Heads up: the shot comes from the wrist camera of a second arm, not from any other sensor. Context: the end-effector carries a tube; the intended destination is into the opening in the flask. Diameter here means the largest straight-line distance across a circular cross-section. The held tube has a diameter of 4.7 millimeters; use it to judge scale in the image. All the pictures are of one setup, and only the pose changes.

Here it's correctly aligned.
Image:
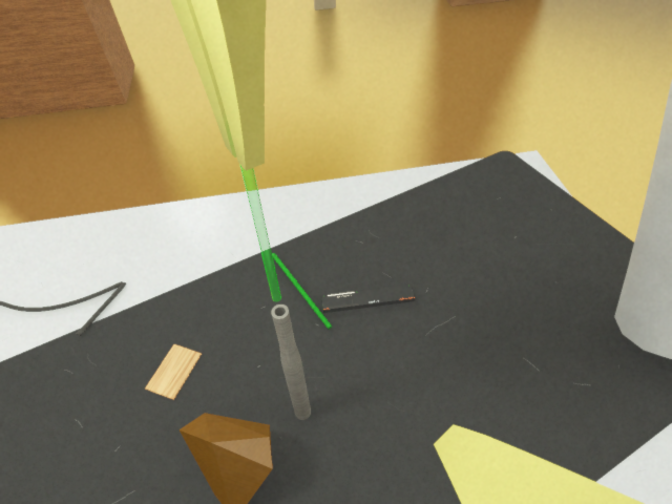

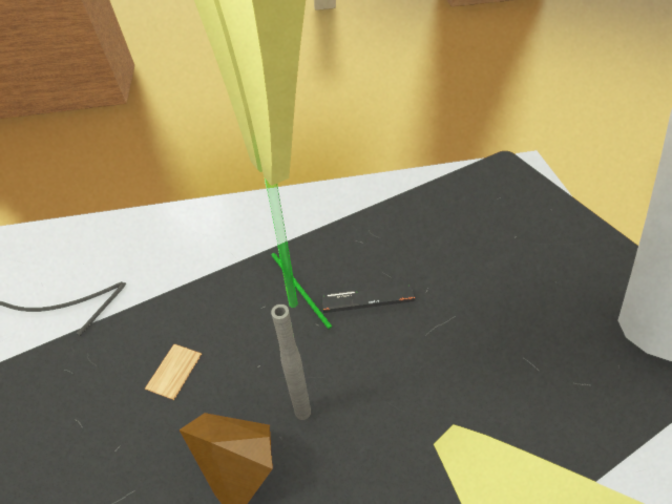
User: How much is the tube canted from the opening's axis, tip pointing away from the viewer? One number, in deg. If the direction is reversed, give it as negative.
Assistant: 0
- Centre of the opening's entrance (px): (279, 311)
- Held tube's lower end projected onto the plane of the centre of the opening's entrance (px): (294, 308)

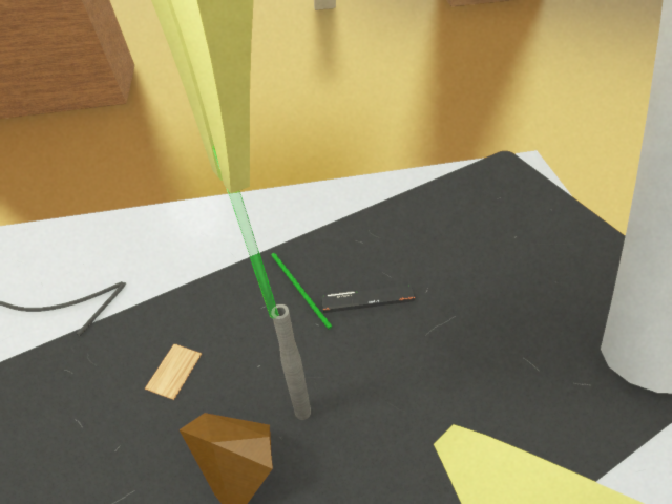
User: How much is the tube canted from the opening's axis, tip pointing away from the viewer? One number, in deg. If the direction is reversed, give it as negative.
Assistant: -2
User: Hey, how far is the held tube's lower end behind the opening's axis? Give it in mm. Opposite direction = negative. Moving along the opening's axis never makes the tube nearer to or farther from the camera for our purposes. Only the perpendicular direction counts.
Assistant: -5
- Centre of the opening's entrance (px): (279, 311)
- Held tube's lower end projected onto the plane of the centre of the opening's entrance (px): (275, 320)

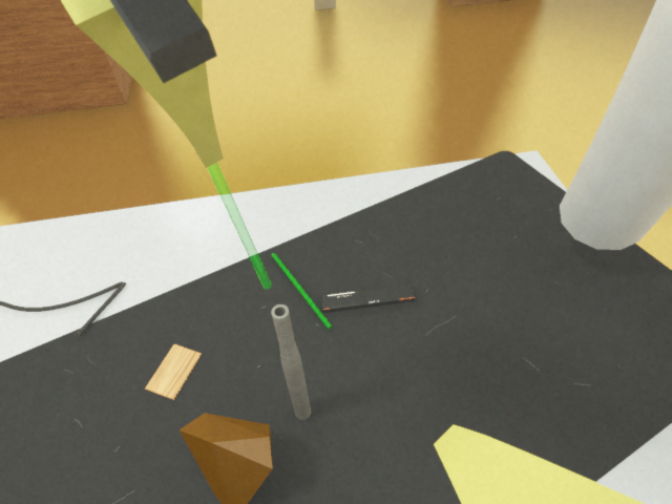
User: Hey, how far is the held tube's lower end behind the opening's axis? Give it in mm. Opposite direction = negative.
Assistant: 11
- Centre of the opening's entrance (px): (279, 311)
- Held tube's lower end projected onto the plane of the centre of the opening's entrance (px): (270, 297)

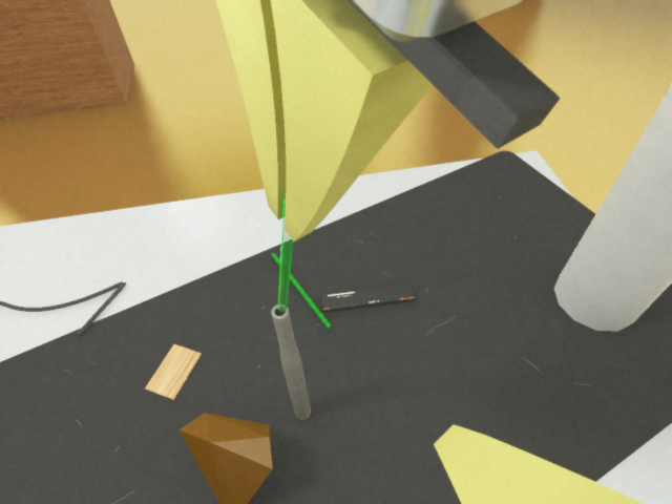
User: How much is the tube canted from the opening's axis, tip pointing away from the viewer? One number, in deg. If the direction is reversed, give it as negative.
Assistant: 15
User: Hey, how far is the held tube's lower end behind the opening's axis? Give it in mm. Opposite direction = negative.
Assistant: 2
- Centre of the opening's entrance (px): (279, 311)
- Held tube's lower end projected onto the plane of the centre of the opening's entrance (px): (282, 308)

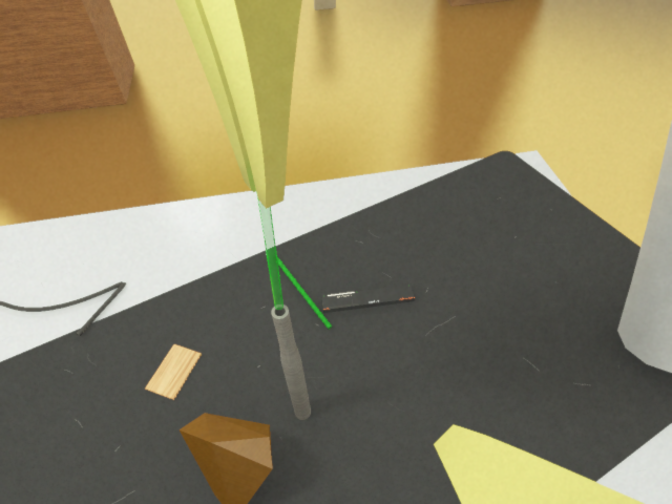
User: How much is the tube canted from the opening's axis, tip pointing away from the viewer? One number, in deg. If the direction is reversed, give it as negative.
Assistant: 6
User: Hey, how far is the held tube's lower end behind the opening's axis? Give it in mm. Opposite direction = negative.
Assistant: 3
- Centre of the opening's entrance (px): (279, 311)
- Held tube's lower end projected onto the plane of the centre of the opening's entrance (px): (279, 307)

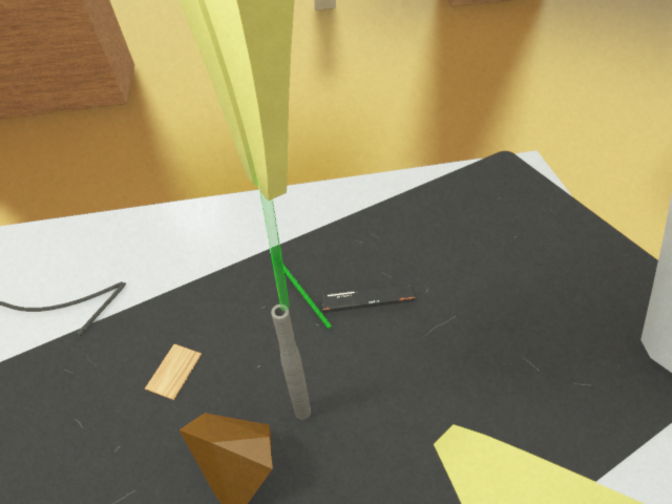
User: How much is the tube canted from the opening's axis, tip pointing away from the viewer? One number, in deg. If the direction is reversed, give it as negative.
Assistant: 4
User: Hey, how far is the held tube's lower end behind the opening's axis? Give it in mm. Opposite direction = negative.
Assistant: -1
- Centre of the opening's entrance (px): (279, 311)
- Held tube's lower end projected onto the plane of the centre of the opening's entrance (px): (286, 311)

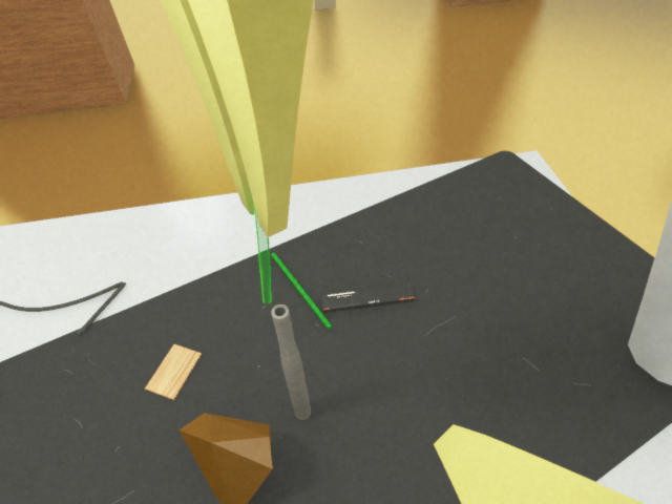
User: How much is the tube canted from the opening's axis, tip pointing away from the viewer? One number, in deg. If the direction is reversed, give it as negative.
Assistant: 16
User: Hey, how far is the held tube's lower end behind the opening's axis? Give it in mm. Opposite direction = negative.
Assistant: 5
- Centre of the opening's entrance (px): (279, 311)
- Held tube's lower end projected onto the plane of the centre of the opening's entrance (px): (268, 306)
